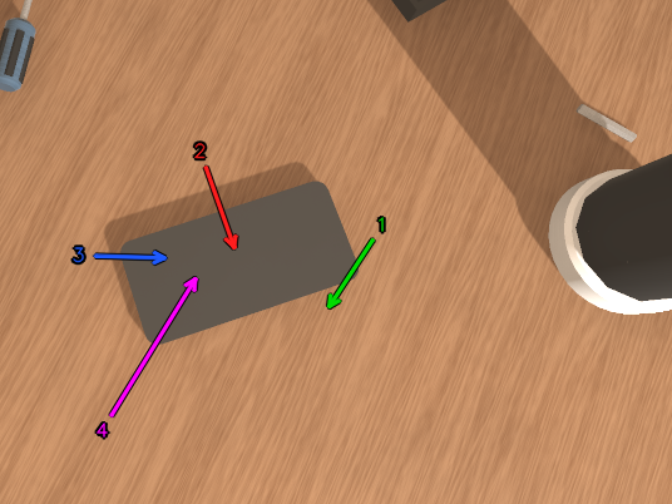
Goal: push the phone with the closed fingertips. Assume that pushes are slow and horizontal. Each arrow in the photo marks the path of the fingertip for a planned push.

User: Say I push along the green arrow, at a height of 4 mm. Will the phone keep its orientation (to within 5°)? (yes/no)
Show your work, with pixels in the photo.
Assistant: The push goes from [372, 240] to [329, 306].
In the photo, it goes mostly down.
The center of mass is at [238, 261].
The push's line passes right of the center of mass.
Pushing down, right of the center of mass, turns it clockwise.
Answer: no
